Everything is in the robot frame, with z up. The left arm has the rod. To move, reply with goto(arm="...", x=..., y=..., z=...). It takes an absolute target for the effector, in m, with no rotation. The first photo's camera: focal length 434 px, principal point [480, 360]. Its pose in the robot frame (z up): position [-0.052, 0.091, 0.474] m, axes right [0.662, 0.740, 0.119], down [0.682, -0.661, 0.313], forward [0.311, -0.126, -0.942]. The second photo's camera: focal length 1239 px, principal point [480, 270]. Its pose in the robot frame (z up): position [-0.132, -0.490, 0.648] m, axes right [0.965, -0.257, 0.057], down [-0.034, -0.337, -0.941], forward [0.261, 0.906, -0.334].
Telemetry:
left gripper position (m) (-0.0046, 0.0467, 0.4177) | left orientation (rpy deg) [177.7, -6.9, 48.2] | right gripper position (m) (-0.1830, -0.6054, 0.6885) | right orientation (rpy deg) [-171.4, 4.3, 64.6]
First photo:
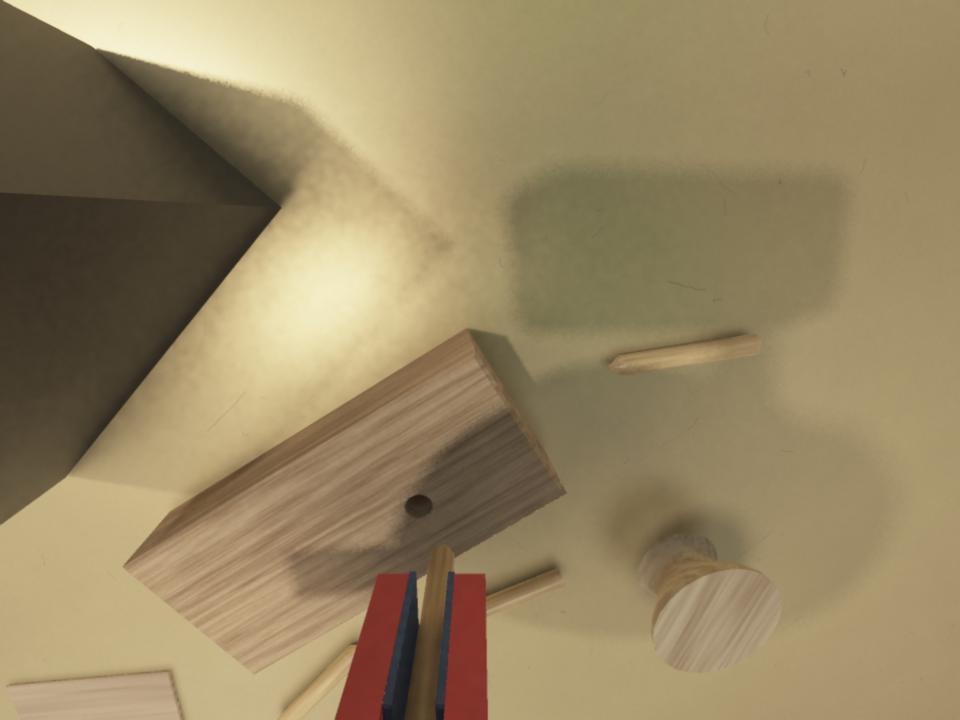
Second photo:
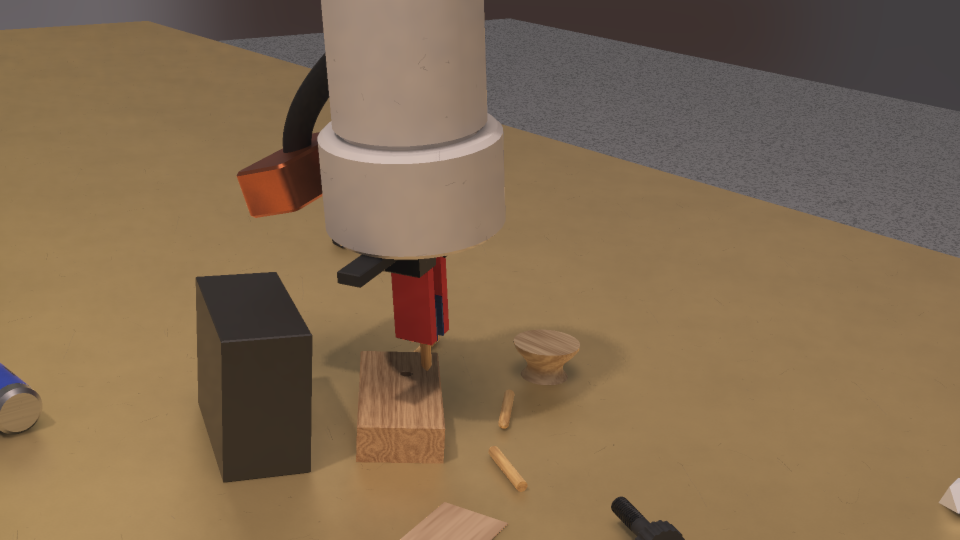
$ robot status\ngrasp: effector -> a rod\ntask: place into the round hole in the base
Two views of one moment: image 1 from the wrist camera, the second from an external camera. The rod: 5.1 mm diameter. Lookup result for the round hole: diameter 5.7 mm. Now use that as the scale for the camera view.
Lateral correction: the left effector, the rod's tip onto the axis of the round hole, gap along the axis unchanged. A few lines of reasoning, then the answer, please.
Now at (-0.0046, 0.0467, 0.4177)
Move by (-0.0097, 0.0022, 0.0000)
x: -0.0046 - 0.0097 = -0.0143
y: 0.0467 + 0.0022 = 0.0489
z: 0.4177 + 0.0000 = 0.4177
Final answer: goto(arm="left", x=-0.0143, y=0.0489, z=0.4177)
